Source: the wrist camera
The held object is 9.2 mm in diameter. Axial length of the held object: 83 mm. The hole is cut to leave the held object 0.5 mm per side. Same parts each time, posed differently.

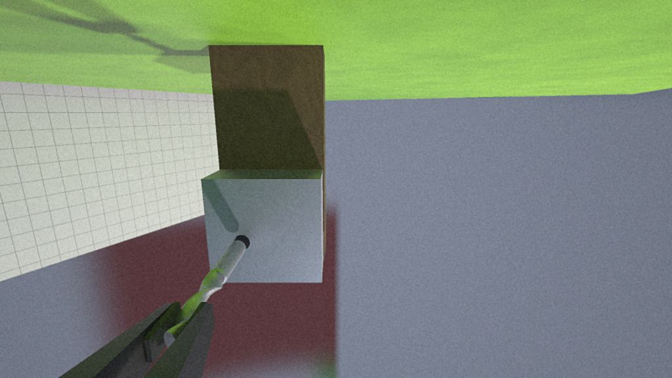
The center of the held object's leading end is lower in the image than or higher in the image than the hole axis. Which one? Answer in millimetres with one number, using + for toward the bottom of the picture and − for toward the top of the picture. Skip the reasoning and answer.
0
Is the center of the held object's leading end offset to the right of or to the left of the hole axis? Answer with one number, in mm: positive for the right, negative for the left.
0
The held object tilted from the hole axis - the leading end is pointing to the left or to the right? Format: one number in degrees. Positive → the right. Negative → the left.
0
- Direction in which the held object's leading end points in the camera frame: [0.00, -0.25, 0.97]

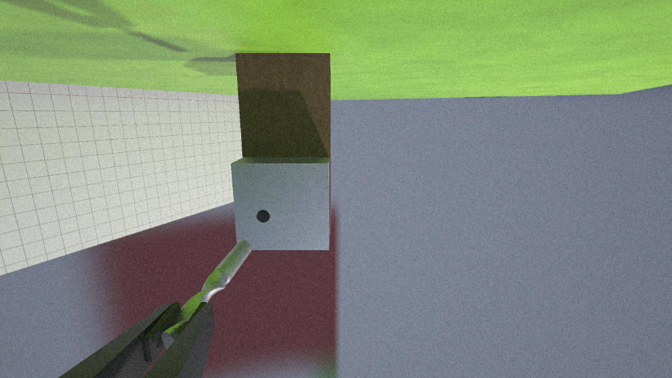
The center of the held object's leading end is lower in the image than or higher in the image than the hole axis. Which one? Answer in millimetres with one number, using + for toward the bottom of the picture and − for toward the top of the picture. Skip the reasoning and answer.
2
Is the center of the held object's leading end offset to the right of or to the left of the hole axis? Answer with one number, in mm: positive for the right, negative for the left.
0
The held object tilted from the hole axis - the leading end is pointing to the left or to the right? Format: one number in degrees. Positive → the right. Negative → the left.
3
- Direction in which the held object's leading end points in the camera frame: [0.05, -0.25, 0.97]

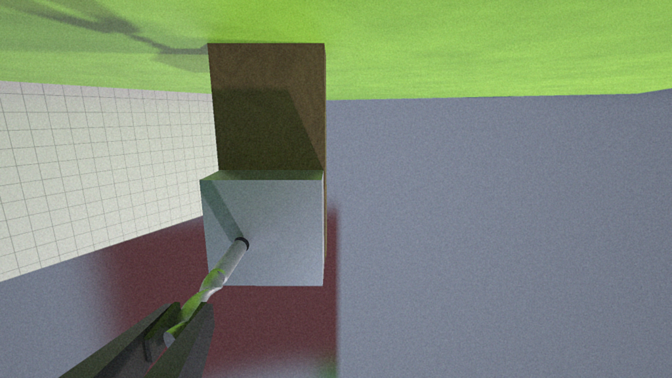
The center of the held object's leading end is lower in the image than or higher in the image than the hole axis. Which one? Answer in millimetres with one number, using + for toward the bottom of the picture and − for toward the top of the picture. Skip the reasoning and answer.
0
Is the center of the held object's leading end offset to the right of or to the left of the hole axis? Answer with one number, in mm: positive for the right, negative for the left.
0
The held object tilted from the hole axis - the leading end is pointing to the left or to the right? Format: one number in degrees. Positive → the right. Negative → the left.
0
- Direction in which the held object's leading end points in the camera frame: [0.01, -0.25, 0.97]

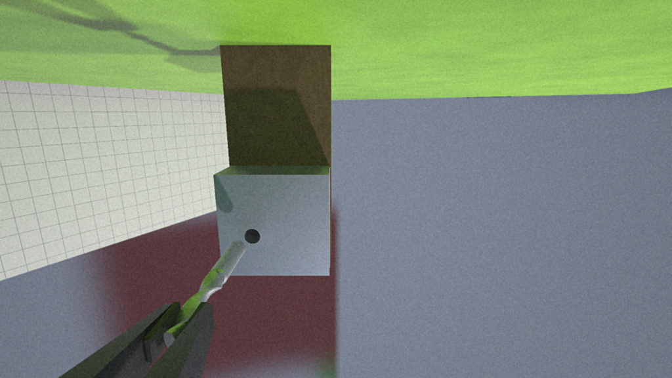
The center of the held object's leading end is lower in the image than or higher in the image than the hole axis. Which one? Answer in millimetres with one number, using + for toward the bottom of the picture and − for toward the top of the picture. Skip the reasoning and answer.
1
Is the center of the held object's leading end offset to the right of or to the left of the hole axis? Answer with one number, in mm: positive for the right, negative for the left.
-5
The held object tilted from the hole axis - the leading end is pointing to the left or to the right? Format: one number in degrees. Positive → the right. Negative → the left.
0
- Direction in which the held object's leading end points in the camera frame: [0.00, -0.25, 0.97]

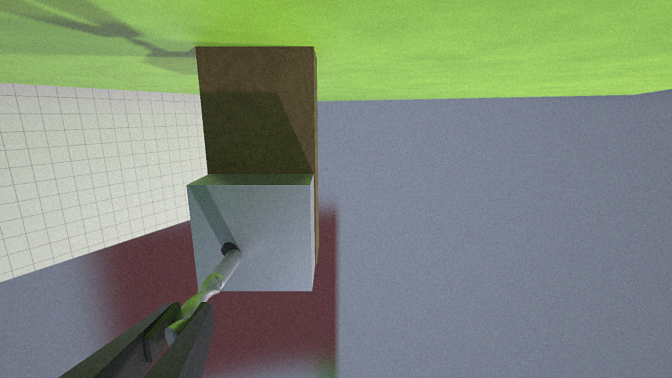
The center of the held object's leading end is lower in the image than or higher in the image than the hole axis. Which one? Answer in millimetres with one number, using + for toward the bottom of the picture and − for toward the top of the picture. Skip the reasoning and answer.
4
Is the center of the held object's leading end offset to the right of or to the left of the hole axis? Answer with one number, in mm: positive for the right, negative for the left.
3
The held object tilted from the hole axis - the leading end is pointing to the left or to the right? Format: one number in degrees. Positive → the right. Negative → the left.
-2
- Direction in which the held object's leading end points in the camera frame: [-0.04, -0.16, 0.99]

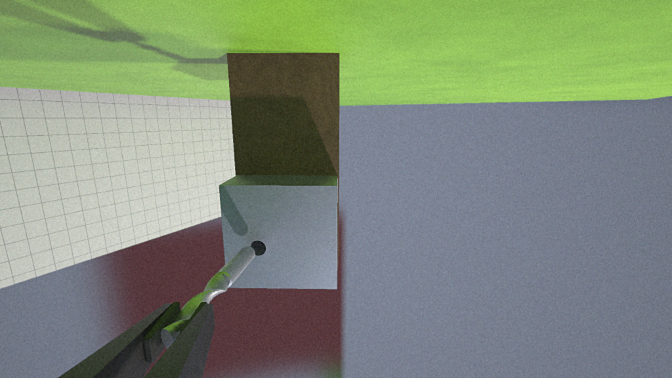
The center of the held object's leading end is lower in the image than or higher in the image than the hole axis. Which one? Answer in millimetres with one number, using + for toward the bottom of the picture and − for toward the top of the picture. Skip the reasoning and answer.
0
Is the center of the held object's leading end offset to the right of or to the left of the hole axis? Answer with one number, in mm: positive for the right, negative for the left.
-4
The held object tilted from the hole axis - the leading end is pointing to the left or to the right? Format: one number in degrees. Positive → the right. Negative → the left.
3
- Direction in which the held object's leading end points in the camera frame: [0.08, -0.19, 0.98]

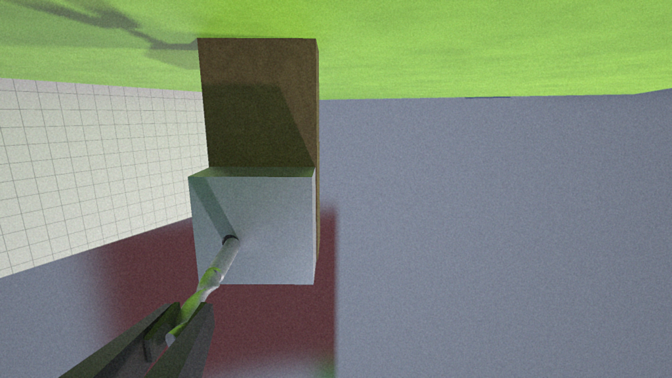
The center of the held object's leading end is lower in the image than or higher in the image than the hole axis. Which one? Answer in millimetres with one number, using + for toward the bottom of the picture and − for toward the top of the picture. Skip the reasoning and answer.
1
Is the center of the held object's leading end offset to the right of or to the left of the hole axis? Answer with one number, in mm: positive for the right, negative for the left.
2
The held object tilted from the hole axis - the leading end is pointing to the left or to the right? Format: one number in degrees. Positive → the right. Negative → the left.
-3
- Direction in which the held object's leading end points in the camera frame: [-0.05, -0.27, 0.96]
